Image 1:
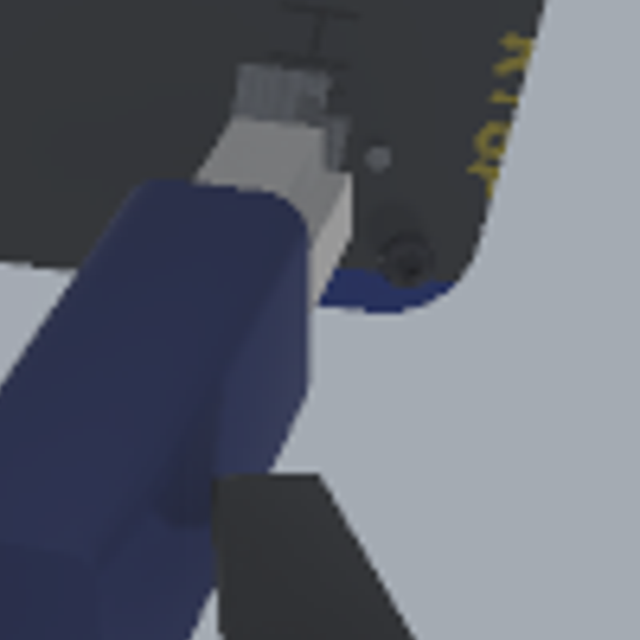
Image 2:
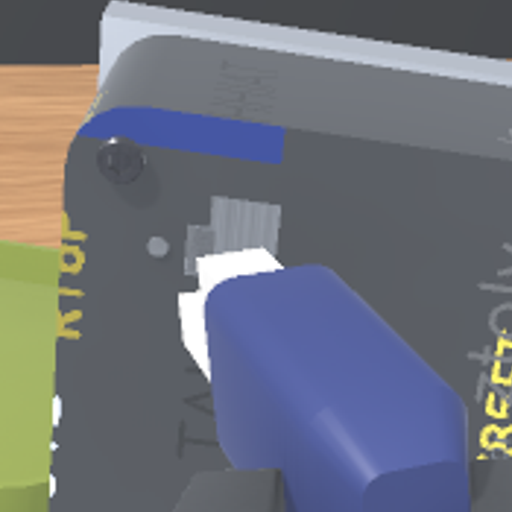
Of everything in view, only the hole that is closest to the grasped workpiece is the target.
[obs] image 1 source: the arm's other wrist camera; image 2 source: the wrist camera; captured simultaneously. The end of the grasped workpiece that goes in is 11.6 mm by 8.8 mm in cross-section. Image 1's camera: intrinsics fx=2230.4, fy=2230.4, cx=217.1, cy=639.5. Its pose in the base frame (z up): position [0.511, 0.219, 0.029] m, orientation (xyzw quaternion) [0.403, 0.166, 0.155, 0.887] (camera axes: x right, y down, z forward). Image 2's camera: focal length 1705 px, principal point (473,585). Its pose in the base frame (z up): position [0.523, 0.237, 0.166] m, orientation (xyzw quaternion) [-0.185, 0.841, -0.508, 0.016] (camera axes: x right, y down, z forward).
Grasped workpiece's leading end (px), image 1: (279,194)
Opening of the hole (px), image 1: (272,140)
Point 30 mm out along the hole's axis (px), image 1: (294,345)
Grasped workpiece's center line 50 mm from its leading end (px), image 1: (43,606)
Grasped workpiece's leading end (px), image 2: (235,309)
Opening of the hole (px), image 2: (241,257)
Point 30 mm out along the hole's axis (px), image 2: (220,370)
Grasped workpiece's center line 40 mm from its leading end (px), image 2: (367,472)
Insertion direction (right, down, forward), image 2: [-0.06, -0.50, 0.87]
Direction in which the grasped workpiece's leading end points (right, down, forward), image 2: [-0.37, -0.45, 0.81]
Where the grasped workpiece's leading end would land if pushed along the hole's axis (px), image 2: (242,270)
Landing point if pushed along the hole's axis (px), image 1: (271,123)
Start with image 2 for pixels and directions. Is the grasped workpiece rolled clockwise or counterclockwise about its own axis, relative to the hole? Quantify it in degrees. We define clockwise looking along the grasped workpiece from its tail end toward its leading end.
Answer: Counterclockwise, 11°
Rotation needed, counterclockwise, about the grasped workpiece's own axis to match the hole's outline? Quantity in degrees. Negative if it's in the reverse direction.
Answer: -11
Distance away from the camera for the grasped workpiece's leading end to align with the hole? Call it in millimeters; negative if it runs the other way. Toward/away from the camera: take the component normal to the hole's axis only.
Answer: -1.3
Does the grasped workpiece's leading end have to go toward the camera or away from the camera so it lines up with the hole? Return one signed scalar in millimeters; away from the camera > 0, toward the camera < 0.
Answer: -1.3
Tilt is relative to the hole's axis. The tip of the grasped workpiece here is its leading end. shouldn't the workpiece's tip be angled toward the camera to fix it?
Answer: yes
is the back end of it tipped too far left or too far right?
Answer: right
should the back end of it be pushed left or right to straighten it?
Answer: left
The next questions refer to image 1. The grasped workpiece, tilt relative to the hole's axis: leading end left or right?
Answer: Right
